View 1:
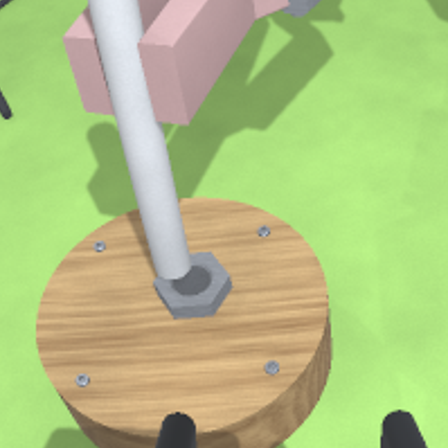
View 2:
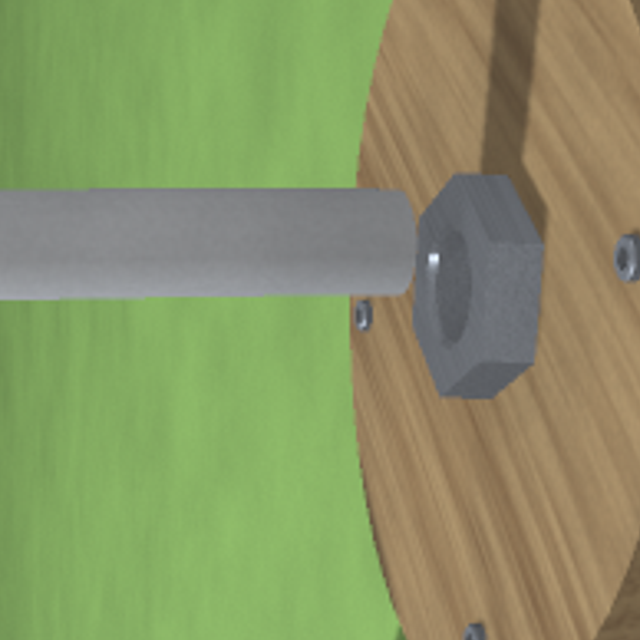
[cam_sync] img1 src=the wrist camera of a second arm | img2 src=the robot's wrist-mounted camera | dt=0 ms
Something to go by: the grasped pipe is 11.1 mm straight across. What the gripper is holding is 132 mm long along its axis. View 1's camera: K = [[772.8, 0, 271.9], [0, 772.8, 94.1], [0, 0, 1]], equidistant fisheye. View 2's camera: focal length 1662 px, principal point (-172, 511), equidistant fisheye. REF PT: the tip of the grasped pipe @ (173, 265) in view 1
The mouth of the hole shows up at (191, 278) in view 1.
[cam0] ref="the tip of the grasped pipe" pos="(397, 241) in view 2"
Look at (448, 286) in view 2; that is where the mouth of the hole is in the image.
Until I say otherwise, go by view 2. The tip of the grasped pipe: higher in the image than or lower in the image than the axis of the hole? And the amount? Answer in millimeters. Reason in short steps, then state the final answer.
Tip at (397, 241), hole at (448, 286)
Gap along the axis ≈ 4.9 mm
Pushed straight in, it lands at (440, 243)
Its miss has a component of 42.3 px toward the top of the picture
Scale that way ≈ 9.52 px/mm
Offset = 42.3 / 9.52 = 4.4 mm
Answer: Higher, 4.4 mm
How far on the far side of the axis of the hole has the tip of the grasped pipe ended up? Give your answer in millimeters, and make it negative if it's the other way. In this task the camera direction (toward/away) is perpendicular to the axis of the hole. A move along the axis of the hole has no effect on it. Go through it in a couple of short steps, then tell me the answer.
View 2: tip at (397, 241), hole at (448, 286)
View 1: tip at (173, 265), hole at (191, 278)
Let g be the gap along the axis, d the offset away from view 2's camera, and s the offset downward in view 2
s ≈ -4.4 mm
In view 2 it looks 5.5 mm out along the axis: 0.93 g + 0.36 d = 5.5
In view 1 it looks -4.1 mm across the axis (right is positive): -0.92 d + 0.4 s = -4.1
Solving: g = 4.9 mm, d = 2.5 mm
Answer: 2.5
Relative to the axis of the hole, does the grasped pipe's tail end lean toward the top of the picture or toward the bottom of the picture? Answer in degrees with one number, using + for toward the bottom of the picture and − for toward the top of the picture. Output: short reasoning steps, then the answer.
Tip at (397, 241)
30 mm back along its center line: (120, 243)
If it were straight, that would be at (119, 233)
The difference has a component of 9.5 px toward the bottom of the picture
At about 9.83 px/mm, that's 9.5 / 9.83 = 1.0 mm
Its tail end leans asin(1.0 / 30) = 2° that way, so its tip points toward the top of the picture
Answer: 2
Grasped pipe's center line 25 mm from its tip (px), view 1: (159, 209)
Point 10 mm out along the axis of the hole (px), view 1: (185, 258)
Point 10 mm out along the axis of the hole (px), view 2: (358, 283)
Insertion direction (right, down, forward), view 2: [1.00, 0.00, 0.00]
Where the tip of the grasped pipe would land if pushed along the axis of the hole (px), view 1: (176, 275)
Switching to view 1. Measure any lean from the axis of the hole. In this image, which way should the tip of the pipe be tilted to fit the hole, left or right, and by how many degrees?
Right, 2 degrees
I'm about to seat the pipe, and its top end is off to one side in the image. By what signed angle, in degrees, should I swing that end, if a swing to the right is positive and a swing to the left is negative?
-2°
